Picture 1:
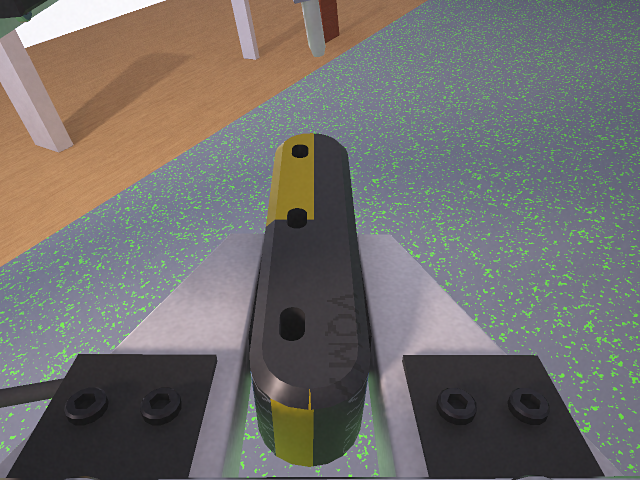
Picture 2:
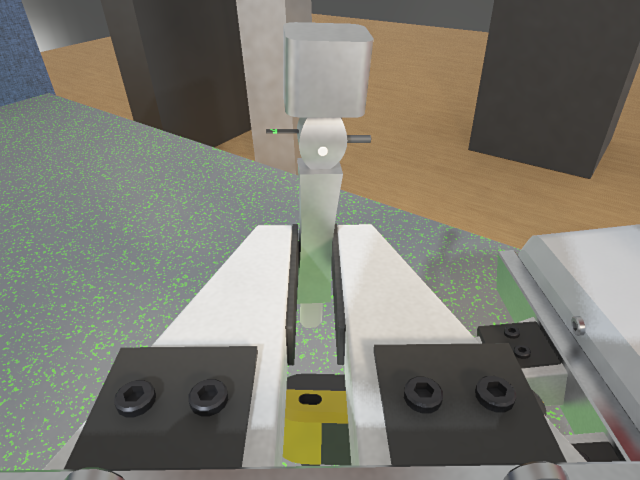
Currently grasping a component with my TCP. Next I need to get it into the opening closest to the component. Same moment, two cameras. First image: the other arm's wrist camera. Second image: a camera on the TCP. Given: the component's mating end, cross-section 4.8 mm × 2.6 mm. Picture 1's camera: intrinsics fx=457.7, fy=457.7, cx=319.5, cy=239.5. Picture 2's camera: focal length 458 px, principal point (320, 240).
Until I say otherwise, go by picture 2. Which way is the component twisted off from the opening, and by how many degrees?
Counterclockwise, 8°

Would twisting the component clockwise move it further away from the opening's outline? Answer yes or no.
No

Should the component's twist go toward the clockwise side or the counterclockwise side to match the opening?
clockwise

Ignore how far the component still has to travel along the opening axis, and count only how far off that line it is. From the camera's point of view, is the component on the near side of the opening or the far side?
The far side.

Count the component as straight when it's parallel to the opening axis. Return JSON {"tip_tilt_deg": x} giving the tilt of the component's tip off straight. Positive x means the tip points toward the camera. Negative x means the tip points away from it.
{"tip_tilt_deg": -11}

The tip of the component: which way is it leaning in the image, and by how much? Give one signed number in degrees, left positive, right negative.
3°

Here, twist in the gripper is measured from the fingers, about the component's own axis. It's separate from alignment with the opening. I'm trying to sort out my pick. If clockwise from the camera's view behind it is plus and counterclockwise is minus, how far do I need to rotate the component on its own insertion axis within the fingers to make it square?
5°
